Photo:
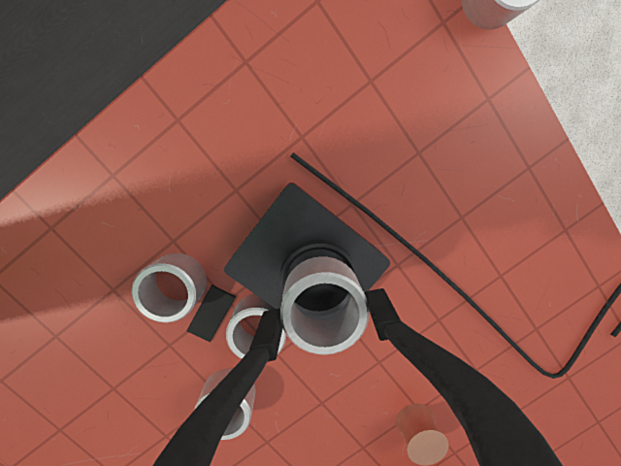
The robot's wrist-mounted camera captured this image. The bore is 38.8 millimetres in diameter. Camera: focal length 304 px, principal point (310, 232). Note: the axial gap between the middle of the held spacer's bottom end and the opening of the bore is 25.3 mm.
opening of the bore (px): (319, 282)
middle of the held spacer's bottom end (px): (321, 293)
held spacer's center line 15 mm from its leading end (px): (323, 306)
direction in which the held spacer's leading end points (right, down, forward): [-0.02, -0.20, 0.98]
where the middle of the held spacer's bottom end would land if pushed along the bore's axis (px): (318, 276)
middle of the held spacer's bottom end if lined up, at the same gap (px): (323, 300)
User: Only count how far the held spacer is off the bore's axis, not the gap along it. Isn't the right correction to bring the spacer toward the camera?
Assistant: No
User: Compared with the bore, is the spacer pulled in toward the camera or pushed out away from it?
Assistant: Pulled in
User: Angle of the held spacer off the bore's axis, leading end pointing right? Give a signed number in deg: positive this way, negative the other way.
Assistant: 2
